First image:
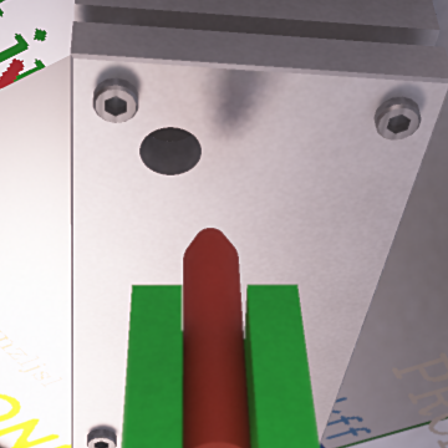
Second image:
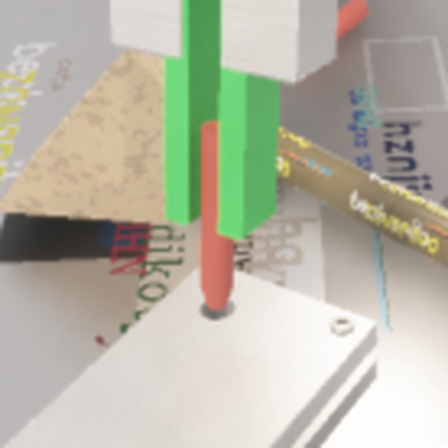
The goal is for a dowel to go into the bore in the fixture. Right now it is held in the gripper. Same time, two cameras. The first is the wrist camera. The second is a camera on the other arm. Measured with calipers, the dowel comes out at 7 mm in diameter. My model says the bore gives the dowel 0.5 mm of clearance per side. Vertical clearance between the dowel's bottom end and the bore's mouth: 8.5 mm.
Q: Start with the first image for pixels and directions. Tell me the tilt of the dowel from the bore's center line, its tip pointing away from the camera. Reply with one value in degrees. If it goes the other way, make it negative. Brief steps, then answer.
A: Tip at [210, 240]
30 mm back along its center line: [215, 400]
If it were straight, that would be at [218, 437]
The difference has a component of 31.5 px towards the camera
At about 5.17 px/mm, that's 31.5 / 5.17 = 6.1 mm
Its rear end leans asin(6.1 / 30) = 12° that way, so its tip points away from the camera
So: 12
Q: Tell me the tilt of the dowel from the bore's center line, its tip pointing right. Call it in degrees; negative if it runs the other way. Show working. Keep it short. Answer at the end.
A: Tip at [210, 240]
30 mm back along its center line: [215, 400]
If it were straight, that would be at [218, 437]
The difference has a component of 2.9 px left
At about 9.22 px/mm, that's 2.9 / 9.22 = 0.3 mm
Its rear end leans asin(0.3 / 30) = 1° that way, so its tip points right
So: 1
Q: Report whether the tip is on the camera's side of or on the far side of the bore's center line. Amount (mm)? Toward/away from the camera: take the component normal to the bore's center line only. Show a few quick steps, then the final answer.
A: The first image: tip at [210, 240], bore at [170, 151]
The second image: tip at [216, 304], bore at [217, 308]
Let g be the gap along the axis, d the offset away from the first image's camera, and s the offset to the right in the first image
s ≈ 4.8 mm
In the first image it looks 11.1 mm out along the axis: 0.66 g + 0.75 d - 0.02 s = 11.1
In the second image it looks 0.7 mm out along the axis: 0.77 g - 0.54 d - 0.35 s = 0.7
Solving: g = 8.4 mm, d = 7.5 mm
So: 7.5 mm to the far side
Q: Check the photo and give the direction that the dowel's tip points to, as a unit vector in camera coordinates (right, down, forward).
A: [0.00, -0.67, 0.74]
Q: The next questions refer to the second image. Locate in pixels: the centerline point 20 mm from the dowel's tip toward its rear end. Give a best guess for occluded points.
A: [217, 218]
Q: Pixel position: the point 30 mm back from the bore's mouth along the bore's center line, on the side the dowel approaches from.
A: [205, 196]
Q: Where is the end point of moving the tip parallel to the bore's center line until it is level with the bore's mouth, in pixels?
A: [219, 335]
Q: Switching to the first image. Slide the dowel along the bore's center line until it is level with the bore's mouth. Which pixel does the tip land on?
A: [208, 194]
